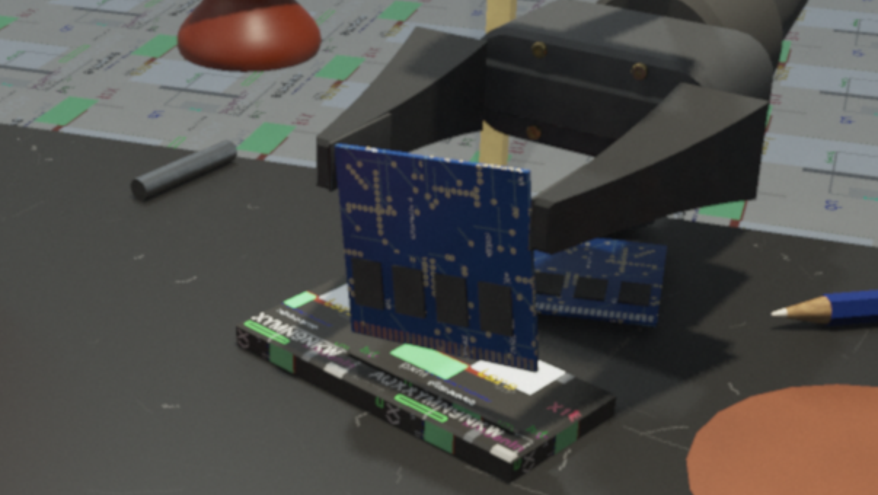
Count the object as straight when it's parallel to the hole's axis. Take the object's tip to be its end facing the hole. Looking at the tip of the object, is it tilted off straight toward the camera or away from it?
Toward
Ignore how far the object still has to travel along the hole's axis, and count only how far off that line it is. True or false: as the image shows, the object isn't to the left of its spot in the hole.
True
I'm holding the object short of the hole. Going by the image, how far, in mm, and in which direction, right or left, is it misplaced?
3.6 mm, right
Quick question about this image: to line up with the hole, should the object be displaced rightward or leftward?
It should be displaced leftward.
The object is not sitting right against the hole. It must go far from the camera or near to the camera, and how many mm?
Near to the camera, by 1.3 mm.
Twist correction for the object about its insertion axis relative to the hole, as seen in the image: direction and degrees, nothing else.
clockwise 8°
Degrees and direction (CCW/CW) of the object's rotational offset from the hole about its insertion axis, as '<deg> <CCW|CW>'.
8 CCW
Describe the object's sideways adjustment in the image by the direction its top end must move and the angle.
Right, 6°
